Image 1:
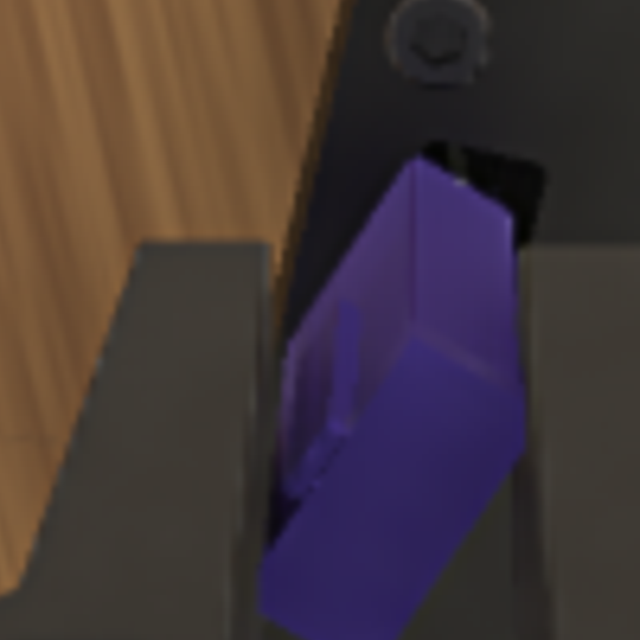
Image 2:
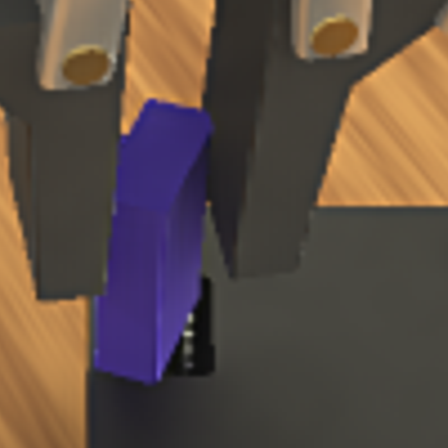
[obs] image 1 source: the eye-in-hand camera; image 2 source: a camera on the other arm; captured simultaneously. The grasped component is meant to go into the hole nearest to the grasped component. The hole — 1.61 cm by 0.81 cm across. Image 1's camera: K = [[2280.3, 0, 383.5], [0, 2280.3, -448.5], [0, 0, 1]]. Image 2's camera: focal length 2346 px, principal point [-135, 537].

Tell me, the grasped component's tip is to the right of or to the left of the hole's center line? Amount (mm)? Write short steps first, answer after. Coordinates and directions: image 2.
Tip at [146, 332], hole at [177, 324]
Gap along the axis ≈ 0.1 mm
Pushed straight in, it lands at [146, 333]
Its miss has a component of 30.2 px to the left
Scale that way ≈ 8.78 px/mm
Offset = 30.2 / 8.78 = 3.4 mm
Final answer: 3.4 mm left
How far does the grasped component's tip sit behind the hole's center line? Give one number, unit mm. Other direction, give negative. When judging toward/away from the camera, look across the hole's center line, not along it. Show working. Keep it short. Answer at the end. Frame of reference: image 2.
Image 2: tip at [146, 332], hole at [177, 324]
Image 1: tip at [398, 282], hole at [458, 270]
Let g be the gap along the axis, d the offset away from image 2's camera, and s the offset to the right in image 2
s ≈ -3.4 mm
In image 2 it looks -1.1 mm out along the axis: 0.71 g + 0.7 d + 0.01 s = -1.1
In image 1 it looks 0.6 mm out along the axis: 0.41 g - 0.87 d + 0.27 s = 0.6
Solving: g = 0.1 mm, d = -1.7 mm
Final answer: -1.7
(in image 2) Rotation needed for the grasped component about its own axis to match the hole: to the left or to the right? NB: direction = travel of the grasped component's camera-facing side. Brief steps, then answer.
Across its tip, its midline runs from [115, 324] to [178, 340]
Matched to the hole, that would run from [114, 332] to [179, 333]
So it's rolled about 19° to the left
Final answer: right
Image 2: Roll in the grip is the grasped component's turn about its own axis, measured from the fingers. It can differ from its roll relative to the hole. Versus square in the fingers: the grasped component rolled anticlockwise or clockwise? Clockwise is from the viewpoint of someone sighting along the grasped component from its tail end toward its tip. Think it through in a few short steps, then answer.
Across its tip, its midline runs from [115, 324] to [178, 340]
Square in the fingers, that would run from [114, 336] to [179, 328]
So it's rolled about 31° clockwise
Final answer: clockwise
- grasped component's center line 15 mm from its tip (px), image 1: [394, 398]
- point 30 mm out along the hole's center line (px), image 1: [465, 530]
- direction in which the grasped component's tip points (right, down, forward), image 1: [0.02, -0.12, 0.99]
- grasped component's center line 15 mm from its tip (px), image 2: [152, 235]
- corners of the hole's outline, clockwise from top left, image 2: [142, 275], [211, 276], [214, 375], [142, 374]
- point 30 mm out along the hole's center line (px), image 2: [192, 121]
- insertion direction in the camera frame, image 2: [0.05, 0.64, 0.76]
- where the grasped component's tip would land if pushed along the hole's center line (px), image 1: [398, 281]
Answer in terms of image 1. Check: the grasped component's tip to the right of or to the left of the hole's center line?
left
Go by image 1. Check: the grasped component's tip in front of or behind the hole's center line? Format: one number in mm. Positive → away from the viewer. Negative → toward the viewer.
0.7
